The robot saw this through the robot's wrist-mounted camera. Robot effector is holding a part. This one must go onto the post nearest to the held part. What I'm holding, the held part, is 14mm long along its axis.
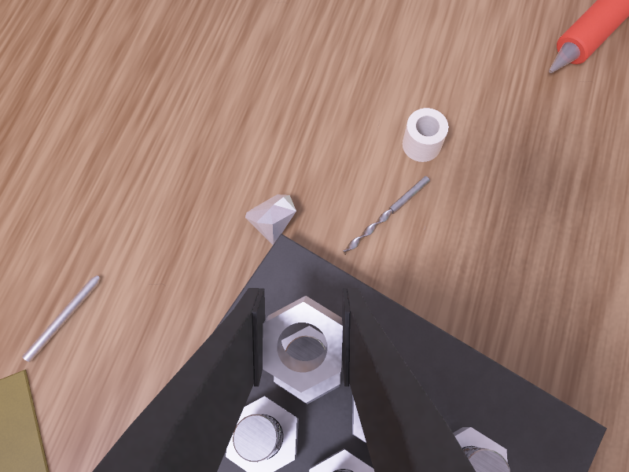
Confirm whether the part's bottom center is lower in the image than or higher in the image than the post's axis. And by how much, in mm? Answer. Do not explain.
6 mm higher

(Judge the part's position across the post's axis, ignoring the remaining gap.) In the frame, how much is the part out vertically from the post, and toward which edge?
6 mm, toward the top edge

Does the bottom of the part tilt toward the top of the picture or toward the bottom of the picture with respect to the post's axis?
Up

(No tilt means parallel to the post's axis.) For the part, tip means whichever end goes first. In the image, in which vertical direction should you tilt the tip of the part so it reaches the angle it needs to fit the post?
Down
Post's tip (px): (305, 357)
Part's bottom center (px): (304, 337)
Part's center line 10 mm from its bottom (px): (302, 344)
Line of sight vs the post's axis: 7 degrees
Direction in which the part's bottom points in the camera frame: [0.03, -0.05, 1.00]

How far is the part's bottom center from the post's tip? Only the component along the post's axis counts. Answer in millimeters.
Can't tell exactly from nearly end-on: about 0 to 18 mm. A side view would help.
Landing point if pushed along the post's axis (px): (305, 341)
